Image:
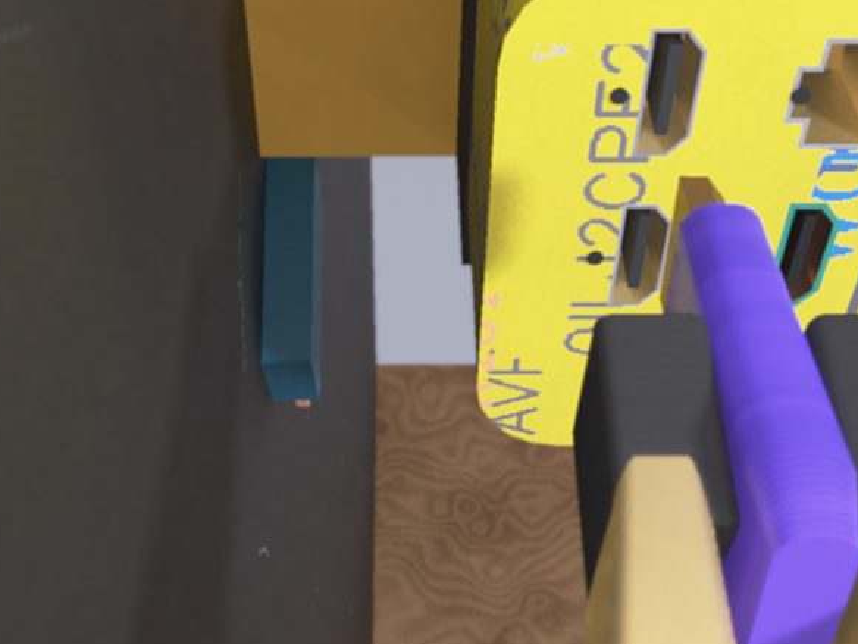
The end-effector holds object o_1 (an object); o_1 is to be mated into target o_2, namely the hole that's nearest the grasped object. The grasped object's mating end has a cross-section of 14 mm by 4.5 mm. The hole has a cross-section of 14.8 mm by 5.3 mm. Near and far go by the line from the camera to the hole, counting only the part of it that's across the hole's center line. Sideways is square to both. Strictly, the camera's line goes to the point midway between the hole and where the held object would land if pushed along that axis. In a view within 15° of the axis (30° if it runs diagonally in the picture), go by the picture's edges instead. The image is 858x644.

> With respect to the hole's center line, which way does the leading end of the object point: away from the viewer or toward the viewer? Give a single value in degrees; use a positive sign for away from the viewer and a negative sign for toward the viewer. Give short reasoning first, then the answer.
Leading end at x=691, y=238
30 mm back along its center line: x=750, y=441
If it were straight, that would be at x=747, y=473
The difference has a component of 27.7 px toward the viewer
At about 7.84 px/mm, that's 27.7 / 7.84 = 3.5 mm
Its back end leans asin(3.5 / 30) = 7° that way, so its leading end points away from the viewer
=> 7
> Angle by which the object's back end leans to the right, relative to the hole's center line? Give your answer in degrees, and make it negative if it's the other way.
2
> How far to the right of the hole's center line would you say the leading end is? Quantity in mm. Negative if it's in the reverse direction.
-1.3
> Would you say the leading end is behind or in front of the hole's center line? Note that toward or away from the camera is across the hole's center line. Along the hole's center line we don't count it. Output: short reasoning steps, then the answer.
Leading end at x=691, y=238, hole at x=669, y=95
Gap along the axis ≈ 19.8 mm
Pushed straight in, it lands at x=663, y=121
Its miss has a component of 23.3 px away from the viewer
Scale that way ≈ 7.75 px/mm
Offset = 23.3 / 7.75 = 3.0 mm
=> Behind
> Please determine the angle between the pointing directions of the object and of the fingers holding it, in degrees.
15 deg
